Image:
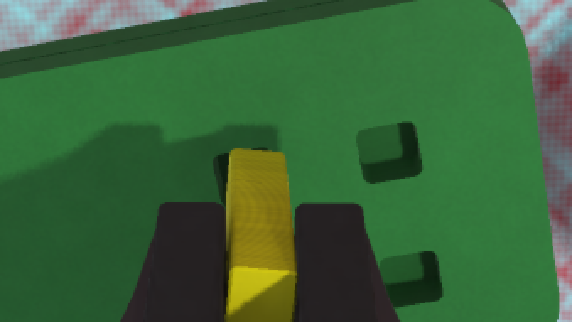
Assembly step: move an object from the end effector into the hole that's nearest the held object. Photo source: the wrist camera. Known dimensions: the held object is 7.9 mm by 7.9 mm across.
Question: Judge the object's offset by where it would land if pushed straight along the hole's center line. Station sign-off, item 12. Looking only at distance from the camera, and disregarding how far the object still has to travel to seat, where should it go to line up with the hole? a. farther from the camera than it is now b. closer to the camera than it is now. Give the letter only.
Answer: a
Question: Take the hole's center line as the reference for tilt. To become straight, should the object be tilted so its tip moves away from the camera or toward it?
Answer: It should be tilted so its tip moves toward the camera.
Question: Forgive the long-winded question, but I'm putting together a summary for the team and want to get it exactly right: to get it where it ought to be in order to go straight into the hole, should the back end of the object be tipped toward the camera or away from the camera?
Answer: Away
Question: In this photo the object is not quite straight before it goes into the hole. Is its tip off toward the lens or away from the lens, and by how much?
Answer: Away from the lens, 2°
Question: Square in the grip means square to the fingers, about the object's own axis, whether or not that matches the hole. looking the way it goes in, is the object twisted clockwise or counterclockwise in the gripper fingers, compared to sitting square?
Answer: clockwise
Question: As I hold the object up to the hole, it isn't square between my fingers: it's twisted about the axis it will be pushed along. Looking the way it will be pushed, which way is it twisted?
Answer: Clockwise
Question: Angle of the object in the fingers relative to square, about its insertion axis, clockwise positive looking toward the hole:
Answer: +5°
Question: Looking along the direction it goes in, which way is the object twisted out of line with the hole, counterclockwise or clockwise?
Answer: It's twisted 17° clockwise out of line.
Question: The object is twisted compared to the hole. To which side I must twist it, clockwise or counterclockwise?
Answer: Counterclockwise
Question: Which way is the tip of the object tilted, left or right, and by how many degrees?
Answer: Left, 2 degrees
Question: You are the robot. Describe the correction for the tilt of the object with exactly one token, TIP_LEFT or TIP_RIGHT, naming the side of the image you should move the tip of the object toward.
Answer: TIP_RIGHT
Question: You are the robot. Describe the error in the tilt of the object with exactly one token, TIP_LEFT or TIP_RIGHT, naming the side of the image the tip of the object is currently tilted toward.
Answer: TIP_LEFT
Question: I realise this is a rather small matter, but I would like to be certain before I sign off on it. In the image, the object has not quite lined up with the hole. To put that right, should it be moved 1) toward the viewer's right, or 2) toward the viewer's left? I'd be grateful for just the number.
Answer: 2
